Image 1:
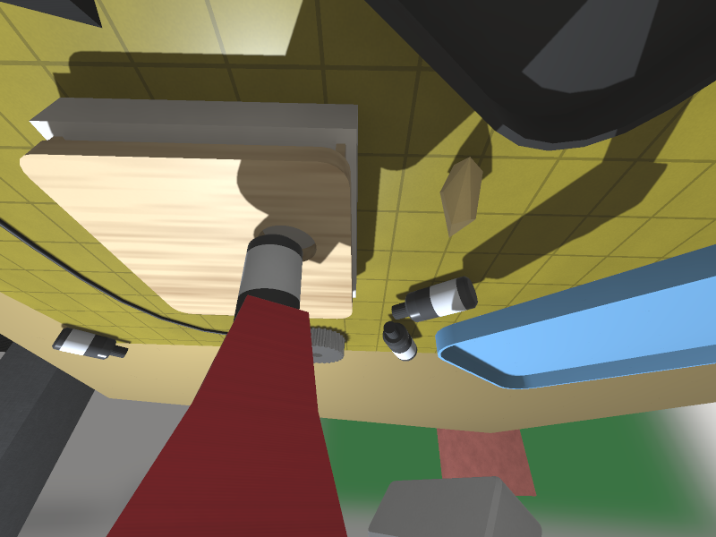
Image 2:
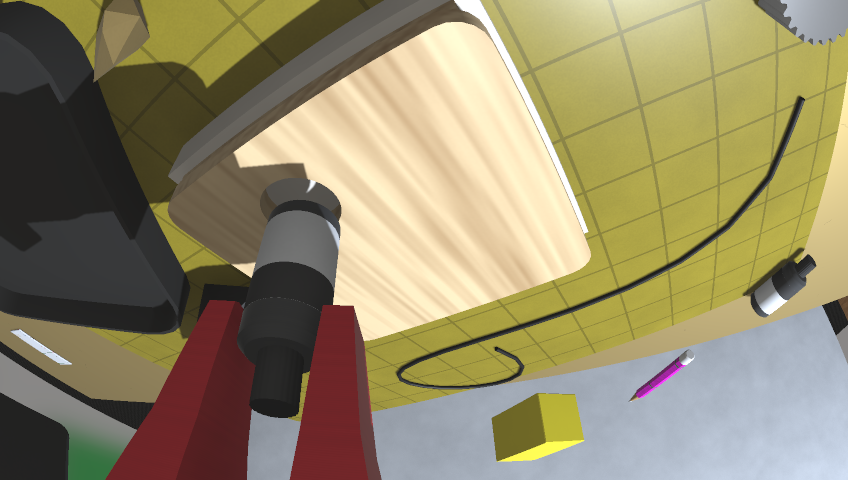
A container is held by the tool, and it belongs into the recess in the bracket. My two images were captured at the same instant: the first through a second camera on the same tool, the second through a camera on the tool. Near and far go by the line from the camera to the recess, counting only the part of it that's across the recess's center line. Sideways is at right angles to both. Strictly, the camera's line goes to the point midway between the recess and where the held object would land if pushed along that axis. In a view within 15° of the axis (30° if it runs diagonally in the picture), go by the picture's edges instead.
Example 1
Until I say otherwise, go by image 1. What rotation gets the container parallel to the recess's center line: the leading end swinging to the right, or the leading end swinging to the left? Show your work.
Leading end at [276, 247]
20 mm back along its center line: [270, 293]
If it were straight, that would be at [264, 292]
The difference has a component of 5.8 px to the right
At about 3.02 px/mm, that's 5.8 / 3.02 = 1.9 mm
Its tail end leans asin(1.9 / 20) = 5° that way, so its leading end points to the left
Final answer: right

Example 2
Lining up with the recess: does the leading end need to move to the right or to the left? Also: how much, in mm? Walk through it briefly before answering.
Leading end at [276, 247], recess at [287, 245]
Gap along the axis ≈ 2.0 mm
Pushed straight in, it lands at [277, 243]
Its miss has a component of 10.4 px to the left
Scale that way ≈ 2.67 px/mm
Offset = 10.4 / 2.67 = 3.9 mm
Final answer: 3.9 mm right
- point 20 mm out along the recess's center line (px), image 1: [277, 289]
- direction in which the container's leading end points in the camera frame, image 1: [-0.05, -0.84, 0.53]
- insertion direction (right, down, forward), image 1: [0.03, -0.81, 0.58]
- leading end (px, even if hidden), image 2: [305, 223]
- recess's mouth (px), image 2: [300, 208]
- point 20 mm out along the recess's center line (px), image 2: [289, 268]
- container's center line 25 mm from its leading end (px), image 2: [291, 295]
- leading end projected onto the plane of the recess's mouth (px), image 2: [305, 217]

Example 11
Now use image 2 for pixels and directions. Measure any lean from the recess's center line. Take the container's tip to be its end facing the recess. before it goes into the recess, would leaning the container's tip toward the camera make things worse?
no

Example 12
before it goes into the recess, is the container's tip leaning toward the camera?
no
